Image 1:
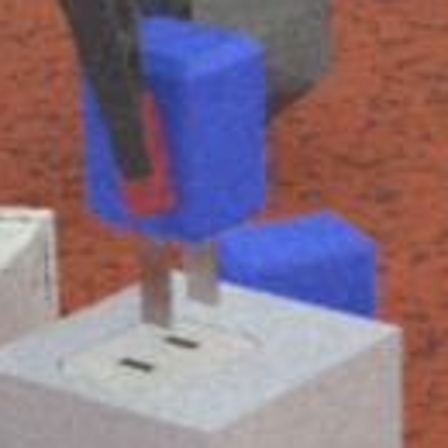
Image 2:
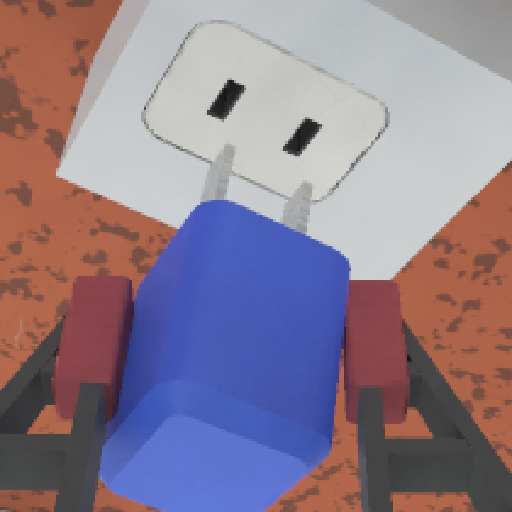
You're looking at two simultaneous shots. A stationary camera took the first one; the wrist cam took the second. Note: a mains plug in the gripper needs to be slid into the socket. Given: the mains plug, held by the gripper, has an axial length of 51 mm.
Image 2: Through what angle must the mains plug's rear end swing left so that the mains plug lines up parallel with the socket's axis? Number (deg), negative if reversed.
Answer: -0.9
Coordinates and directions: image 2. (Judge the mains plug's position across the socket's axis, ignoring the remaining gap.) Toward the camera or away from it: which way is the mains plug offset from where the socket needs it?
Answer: Away
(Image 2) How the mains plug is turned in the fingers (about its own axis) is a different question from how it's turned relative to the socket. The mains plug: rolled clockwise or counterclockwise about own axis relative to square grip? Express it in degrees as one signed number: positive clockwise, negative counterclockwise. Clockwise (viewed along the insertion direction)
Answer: 27.3
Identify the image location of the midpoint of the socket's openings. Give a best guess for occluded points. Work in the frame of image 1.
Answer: (159, 353)
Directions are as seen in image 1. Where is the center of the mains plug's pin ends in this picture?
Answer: (180, 314)
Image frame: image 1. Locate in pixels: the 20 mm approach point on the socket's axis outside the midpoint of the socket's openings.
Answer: (155, 249)
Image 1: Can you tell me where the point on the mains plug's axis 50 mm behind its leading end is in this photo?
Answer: (169, 44)
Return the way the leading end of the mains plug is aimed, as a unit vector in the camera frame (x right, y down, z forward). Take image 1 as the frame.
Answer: [0.02, 0.91, 0.41]
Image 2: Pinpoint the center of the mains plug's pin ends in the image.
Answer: (261, 175)
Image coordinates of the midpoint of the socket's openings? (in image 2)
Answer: (264, 119)
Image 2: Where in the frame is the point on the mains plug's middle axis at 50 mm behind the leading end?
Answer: (206, 467)
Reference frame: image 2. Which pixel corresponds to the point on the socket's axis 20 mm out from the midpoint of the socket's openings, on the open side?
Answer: (248, 216)
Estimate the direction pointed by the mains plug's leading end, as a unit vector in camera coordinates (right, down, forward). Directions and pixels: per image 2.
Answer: [0.09, -0.79, 0.61]
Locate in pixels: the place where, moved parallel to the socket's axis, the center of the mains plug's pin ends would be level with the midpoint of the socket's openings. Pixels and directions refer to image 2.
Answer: (266, 140)
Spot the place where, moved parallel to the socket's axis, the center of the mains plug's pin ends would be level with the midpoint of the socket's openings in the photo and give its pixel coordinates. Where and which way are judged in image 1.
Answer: (181, 353)
